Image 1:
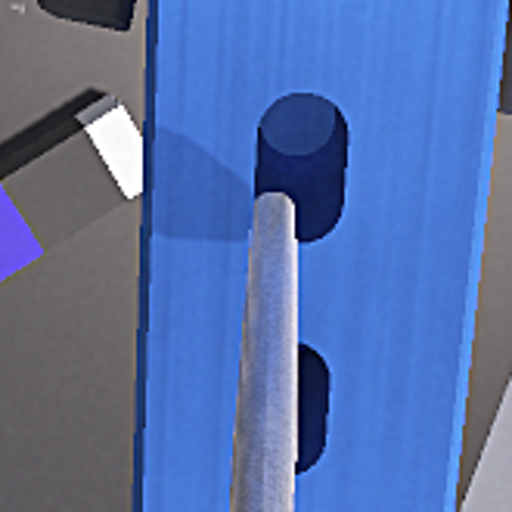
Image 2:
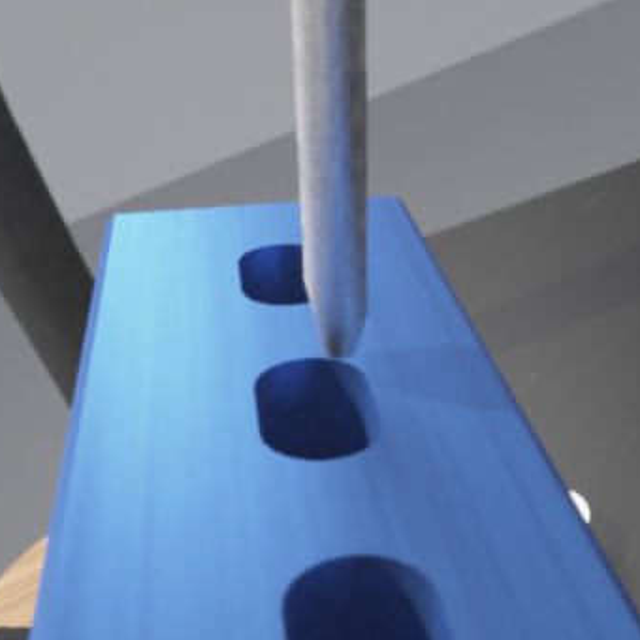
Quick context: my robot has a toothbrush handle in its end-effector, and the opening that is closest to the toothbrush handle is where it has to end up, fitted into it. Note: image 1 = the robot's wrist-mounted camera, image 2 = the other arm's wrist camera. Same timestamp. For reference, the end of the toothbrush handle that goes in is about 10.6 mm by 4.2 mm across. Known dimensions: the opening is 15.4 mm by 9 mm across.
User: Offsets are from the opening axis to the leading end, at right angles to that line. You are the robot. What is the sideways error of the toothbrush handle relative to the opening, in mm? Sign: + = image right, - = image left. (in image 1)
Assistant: -3 mm

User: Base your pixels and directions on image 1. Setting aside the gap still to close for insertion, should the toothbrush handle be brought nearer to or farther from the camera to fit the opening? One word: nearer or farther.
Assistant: nearer
